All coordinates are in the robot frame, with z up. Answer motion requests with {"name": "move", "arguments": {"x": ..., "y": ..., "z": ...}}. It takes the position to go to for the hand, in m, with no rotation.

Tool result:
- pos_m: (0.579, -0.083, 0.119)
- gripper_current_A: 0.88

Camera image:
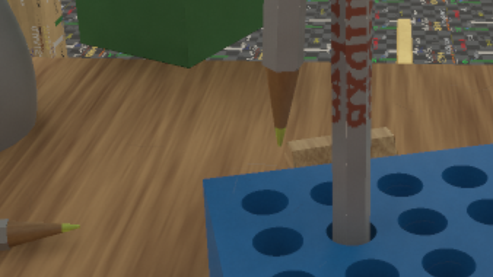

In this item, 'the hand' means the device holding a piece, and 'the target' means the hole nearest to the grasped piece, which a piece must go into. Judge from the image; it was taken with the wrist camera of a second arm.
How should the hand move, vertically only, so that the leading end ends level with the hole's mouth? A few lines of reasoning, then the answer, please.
Now at (0.579, -0.083, 0.119)
Move by (0.000, 0.000, -0.019)
x: 0.579 + 0.000 = 0.579
y: -0.083 + 0.000 = -0.083
z: 0.119 - 0.019 = 0.100
Answer: {"name": "move", "arguments": {"x": 0.579, "y": -0.083, "z": 0.100}}
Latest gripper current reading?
0.88 A
